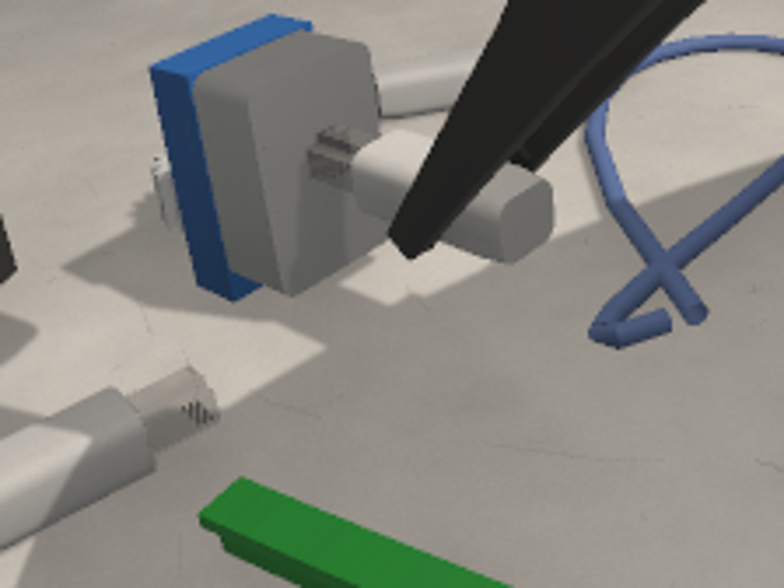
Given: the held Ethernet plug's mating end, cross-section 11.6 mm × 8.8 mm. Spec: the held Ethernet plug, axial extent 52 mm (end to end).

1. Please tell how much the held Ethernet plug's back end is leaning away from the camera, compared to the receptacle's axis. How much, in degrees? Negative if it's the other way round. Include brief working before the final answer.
If it were straight, the held Ethernet plug would be seen about 45° from end-on
It's seen about 45° from end-on
Its back end leans 45 - 45 = 0°
Final answer: 0
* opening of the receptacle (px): (329, 153)
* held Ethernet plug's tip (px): (330, 152)
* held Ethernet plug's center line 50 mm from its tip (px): (517, 218)
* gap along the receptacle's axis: 2.0 mm
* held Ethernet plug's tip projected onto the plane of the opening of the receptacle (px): (323, 150)
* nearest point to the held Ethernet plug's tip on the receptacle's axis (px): (336, 155)
